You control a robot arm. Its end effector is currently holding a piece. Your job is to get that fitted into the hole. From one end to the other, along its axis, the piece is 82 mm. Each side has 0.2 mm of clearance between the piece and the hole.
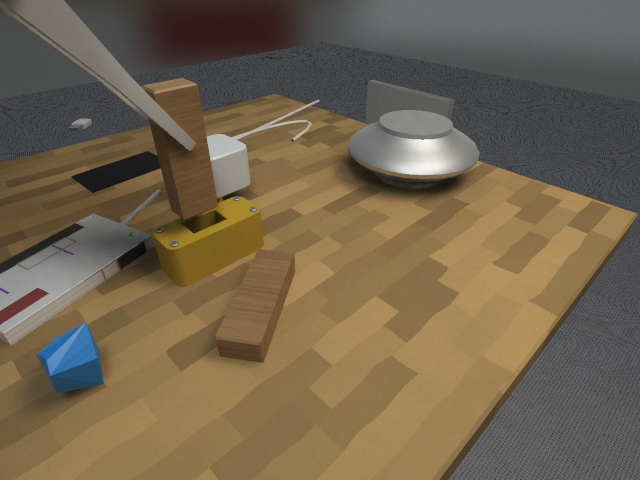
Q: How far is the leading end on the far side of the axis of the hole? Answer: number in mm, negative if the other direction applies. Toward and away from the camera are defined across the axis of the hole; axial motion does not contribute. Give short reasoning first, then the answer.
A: Leading end at (195,209), hole at (204,220)
Gap along the axis ≈ 11.9 mm
Pushed straight in, it lands at (198,223)
Its miss has a component of 2.0 px closer to the camera
Scale that way ≈ 0.75 px/mm
Offset = 2.0 / 0.75 = 2.7 mm
Answer: -2.7

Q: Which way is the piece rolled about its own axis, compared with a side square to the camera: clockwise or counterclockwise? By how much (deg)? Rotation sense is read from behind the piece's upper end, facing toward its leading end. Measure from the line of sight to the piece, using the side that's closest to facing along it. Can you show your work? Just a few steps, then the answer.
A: Across its leading end, its midline runs from (179,215) to (210,203)
Square to the camera, that would run from (177,212) to (212,206)
So it's rolled about 24° counterclockwise
Answer: 24 degrees counterclockwise

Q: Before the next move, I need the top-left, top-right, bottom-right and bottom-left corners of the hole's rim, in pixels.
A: (181,223), (214,209), (227,218), (193,233)

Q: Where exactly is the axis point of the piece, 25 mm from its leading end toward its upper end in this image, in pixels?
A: (188,176)

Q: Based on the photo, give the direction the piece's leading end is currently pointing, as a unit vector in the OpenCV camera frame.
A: [0.00, 0.81, 0.58]

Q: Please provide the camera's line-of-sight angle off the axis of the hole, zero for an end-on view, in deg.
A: 59
